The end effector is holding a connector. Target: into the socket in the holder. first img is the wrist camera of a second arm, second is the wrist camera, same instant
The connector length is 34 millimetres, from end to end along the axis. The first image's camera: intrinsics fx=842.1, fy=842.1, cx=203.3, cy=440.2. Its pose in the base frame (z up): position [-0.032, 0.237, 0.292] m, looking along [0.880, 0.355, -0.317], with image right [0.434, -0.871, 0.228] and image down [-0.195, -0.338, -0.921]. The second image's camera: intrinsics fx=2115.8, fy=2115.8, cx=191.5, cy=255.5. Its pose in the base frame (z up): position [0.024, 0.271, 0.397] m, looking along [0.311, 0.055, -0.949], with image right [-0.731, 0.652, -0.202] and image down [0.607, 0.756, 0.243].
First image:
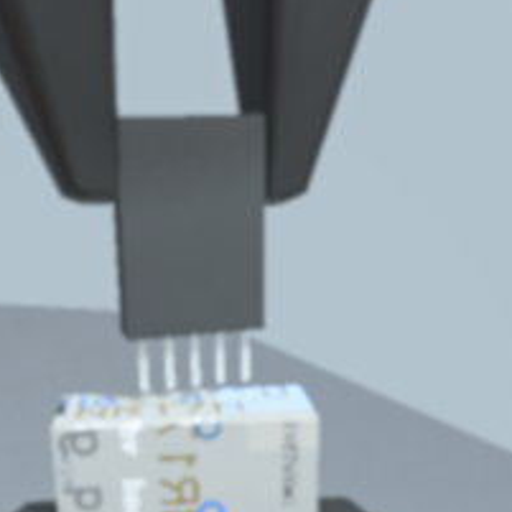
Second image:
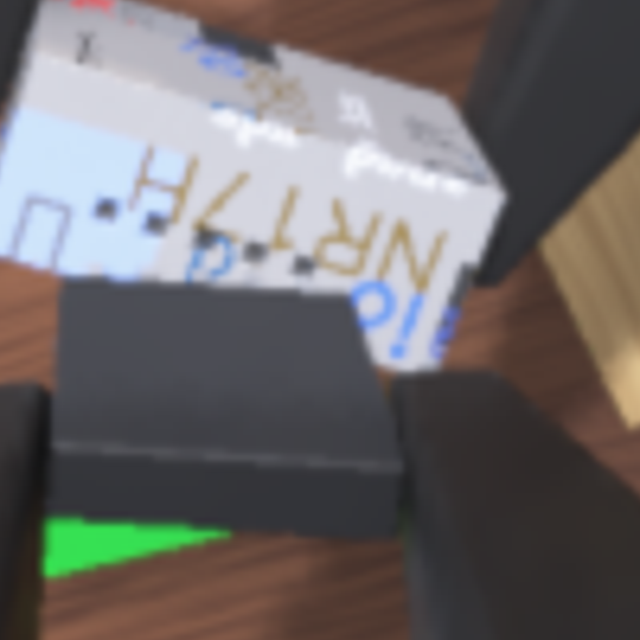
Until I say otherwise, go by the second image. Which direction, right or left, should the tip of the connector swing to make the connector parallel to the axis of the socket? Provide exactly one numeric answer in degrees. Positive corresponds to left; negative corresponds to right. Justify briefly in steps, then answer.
Tip at (198, 276)
30 mm back along its center line: (222, 465)
If it were straight, that would be at (222, 465)
The difference has a component of 0.0 px right
At about 18.71 px/mm, that's 0.0 / 18.71 = 0.0 mm
Its rear end leans asin(0.0 / 30) = 0° that way
Answer: 0

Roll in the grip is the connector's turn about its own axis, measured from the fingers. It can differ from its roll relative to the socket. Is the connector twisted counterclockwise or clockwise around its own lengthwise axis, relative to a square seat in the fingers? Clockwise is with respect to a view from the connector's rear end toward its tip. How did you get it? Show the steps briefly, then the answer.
Across its tip, its midline runs from (86, 269) to (310, 284)
Square in the fingers, that would run from (86, 282) to (310, 271)
So it's rolled about 7° clockwise
Answer: Clockwise

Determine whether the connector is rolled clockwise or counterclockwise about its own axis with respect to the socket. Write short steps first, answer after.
Across its tip, its midline runs from (86, 269) to (310, 284)
Matched to the socket, that would run from (90, 245) to (305, 307)
So it's rolled about 13° counterclockwise
Answer: Counterclockwise

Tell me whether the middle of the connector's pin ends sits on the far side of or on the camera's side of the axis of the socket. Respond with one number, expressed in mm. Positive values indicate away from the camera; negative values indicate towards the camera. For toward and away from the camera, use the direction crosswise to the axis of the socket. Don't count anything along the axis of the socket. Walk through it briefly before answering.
The second image: tip at (198, 276), socket at (206, 241)
The first image: tip at (194, 384), socket at (196, 400)
Let g be the gap along the axis, d the offset away from the second image's camera, and s the offset to the right in the second image
s ≈ -0.8 mm
In the second image it looks 2.3 mm out along the axis: 0.32 g + 0.95 d + 0.01 s = 2.3
In the first image it looks 2.2 mm out along the axis: 0.96 g + 0.26 d - 0.14 s = 2.2
Solving: g = 1.7 mm, d = 1.9 mm
Answer: 1.9

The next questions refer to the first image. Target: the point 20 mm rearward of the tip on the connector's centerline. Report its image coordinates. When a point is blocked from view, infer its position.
(190, 232)

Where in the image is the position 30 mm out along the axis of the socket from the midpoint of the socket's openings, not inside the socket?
(189, 162)

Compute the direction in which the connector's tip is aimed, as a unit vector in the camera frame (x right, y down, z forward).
[0.03, 0.94, 0.34]

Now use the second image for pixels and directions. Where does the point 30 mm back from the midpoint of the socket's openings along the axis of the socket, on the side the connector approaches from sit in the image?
(232, 419)

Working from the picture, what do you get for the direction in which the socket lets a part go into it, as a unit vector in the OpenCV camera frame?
[-0.04, -0.33, 0.94]

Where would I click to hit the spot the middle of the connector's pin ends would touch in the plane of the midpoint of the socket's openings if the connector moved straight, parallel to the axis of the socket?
(197, 268)

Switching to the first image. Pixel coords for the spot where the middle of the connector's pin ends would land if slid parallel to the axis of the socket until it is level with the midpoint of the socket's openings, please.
(195, 396)

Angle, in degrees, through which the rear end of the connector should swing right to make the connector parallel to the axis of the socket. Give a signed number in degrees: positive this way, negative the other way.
0

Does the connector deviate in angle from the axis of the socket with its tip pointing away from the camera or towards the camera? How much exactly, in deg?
0 degrees
